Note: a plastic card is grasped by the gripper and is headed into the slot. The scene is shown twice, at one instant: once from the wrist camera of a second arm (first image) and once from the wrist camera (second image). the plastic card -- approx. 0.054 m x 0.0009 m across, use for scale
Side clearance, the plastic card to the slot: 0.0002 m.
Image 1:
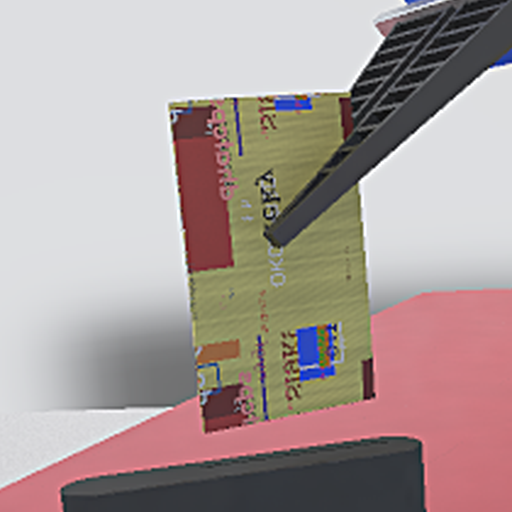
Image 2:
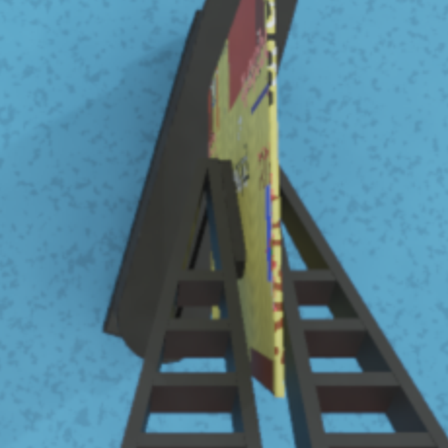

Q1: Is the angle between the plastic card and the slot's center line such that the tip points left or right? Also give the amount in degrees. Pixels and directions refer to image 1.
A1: Left, 1.0°
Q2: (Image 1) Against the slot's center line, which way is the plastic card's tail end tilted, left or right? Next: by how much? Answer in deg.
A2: Right, 1.0°
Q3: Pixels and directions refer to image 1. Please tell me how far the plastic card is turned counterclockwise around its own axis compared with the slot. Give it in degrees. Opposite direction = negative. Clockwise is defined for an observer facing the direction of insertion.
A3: +16.5
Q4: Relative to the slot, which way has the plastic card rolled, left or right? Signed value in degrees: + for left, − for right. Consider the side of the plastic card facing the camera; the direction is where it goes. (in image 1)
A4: -16.5
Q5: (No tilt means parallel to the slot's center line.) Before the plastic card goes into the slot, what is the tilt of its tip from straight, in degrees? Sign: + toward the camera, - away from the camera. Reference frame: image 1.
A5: -2.7°
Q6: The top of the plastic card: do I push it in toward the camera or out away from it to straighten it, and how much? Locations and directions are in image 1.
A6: Out away from the camera, 2.7 degrees
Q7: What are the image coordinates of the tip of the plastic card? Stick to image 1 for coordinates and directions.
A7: (292, 415)
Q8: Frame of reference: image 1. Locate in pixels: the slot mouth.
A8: (296, 454)
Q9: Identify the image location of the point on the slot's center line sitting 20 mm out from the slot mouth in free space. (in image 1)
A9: (290, 382)
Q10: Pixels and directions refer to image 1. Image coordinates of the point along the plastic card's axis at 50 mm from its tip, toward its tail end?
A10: (277, 231)
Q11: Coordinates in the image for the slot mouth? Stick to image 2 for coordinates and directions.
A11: (205, 217)
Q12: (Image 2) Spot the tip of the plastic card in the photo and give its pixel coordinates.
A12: (212, 214)
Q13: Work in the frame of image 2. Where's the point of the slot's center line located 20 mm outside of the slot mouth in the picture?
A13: (217, 211)
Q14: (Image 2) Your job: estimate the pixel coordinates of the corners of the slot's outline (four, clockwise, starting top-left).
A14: (233, 108), (238, 110), (177, 329), (171, 327)
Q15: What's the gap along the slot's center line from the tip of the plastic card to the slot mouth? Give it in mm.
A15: 11 mm
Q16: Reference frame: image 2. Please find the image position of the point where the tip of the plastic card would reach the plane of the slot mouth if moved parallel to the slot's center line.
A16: (206, 217)
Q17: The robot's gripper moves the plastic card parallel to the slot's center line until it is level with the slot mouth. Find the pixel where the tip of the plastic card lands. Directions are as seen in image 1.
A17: (296, 453)
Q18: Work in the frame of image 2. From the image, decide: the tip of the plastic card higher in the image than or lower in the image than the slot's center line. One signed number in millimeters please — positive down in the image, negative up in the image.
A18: 0
